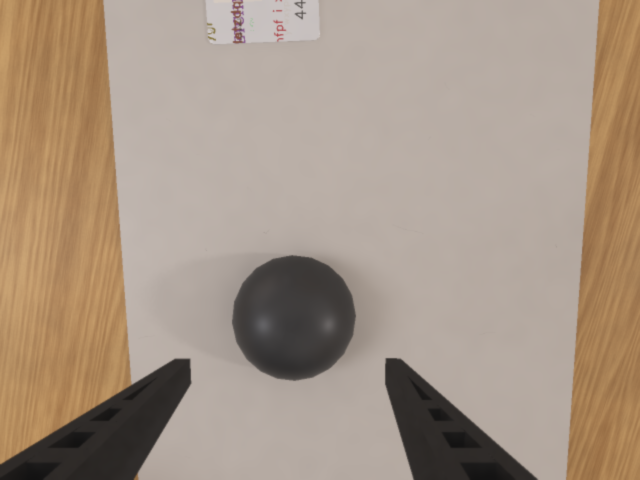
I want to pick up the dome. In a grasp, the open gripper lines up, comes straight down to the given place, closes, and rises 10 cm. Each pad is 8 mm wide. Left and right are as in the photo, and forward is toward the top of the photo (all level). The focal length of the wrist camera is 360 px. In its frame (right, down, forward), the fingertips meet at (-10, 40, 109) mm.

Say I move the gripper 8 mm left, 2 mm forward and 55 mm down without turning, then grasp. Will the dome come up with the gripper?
No.
